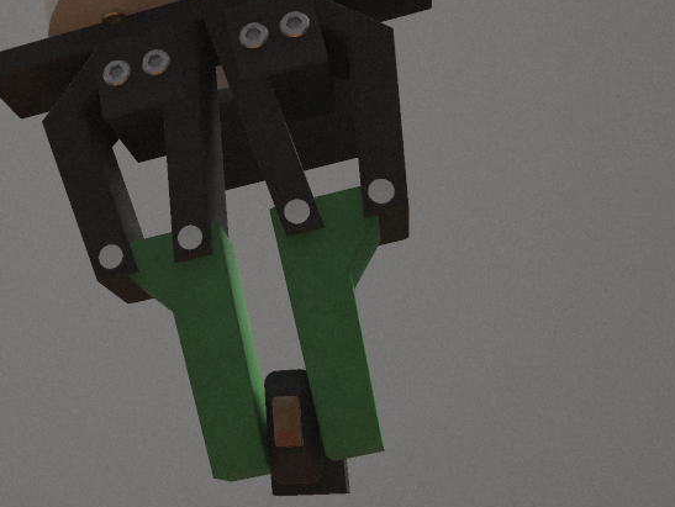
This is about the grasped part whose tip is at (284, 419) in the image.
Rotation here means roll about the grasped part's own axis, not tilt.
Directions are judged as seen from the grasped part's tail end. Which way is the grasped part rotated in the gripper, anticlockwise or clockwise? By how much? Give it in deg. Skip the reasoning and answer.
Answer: 8° anticlockwise

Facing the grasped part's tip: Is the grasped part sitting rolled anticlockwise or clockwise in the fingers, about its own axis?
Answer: clockwise
